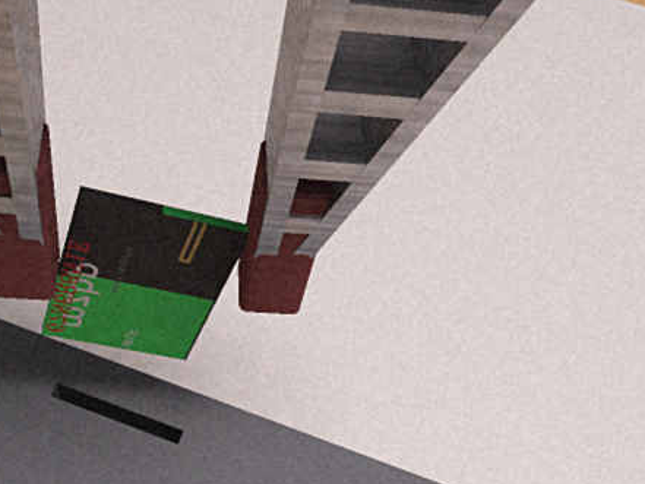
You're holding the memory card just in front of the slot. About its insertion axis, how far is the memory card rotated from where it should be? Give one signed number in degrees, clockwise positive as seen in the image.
-21°
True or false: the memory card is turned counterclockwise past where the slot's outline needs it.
True
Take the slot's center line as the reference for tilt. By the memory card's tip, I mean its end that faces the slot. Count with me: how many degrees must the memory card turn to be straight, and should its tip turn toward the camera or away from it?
2 degrees, away from the camera.
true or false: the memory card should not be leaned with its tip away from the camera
false
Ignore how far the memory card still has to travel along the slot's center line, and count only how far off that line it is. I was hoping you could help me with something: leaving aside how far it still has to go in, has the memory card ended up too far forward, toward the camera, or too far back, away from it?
back
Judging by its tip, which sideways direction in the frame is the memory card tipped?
Left
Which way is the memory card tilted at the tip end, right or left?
Left
